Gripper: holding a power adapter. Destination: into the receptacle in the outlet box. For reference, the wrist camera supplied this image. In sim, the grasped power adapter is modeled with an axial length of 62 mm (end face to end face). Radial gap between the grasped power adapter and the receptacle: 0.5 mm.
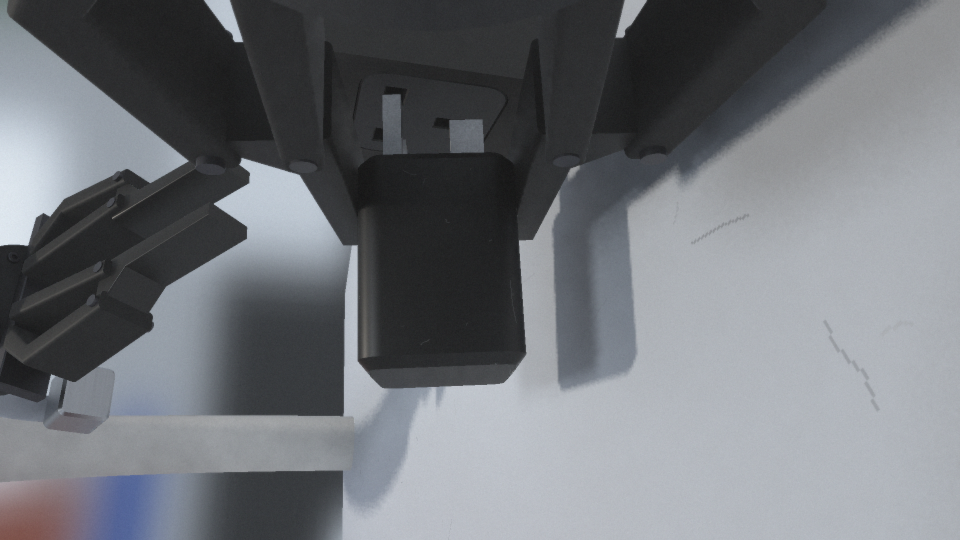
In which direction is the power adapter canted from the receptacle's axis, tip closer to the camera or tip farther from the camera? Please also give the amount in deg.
Farther, 0.2 deg
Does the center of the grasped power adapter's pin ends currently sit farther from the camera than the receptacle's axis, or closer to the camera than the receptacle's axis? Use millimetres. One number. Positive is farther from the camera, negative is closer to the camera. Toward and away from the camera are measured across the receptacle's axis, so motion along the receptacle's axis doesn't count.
-14.5
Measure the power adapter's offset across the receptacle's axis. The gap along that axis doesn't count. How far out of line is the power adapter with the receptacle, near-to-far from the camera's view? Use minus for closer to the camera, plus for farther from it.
-14.5 mm
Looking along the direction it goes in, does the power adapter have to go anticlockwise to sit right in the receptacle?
No
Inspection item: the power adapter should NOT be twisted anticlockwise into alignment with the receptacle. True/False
True
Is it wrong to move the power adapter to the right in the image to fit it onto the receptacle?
Yes
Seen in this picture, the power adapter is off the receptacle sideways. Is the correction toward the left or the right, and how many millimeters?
Toward the left, 2.7 mm
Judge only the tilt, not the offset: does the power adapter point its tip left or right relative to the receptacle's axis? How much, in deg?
Left, 2.5 deg
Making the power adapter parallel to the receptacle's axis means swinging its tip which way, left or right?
Right
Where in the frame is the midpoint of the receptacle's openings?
(424, 121)
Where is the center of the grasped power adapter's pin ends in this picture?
(435, 122)
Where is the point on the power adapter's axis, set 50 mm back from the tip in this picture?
(441, 323)
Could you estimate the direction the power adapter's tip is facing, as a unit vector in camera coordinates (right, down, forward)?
[-0.05, -0.96, 0.27]
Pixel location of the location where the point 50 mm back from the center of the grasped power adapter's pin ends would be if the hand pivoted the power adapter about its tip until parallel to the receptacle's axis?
(431, 323)
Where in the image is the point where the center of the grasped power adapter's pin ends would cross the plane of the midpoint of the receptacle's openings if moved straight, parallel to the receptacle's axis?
(435, 93)
